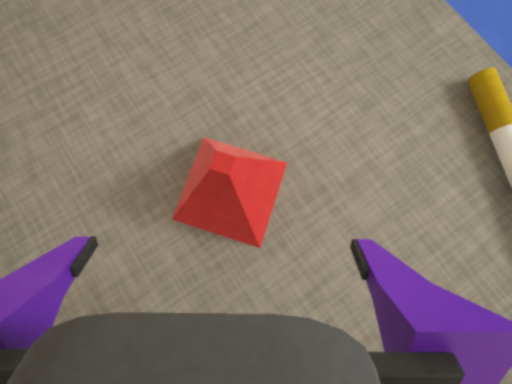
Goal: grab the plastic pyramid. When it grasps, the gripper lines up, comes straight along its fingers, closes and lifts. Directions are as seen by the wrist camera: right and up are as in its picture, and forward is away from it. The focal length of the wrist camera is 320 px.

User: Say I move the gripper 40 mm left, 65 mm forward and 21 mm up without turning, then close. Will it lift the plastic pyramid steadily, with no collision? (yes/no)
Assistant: no

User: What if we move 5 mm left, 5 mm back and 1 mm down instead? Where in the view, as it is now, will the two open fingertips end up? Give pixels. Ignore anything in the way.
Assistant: (75, 246) and (339, 248)

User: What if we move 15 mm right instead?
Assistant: (140, 240) and (392, 242)

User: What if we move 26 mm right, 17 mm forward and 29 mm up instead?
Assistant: (180, 165) and (400, 167)

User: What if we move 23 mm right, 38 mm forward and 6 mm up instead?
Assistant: (183, 215) and (374, 217)

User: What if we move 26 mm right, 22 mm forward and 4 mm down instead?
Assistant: (182, 242) and (395, 244)

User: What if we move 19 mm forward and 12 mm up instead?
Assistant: (120, 205) and (337, 207)
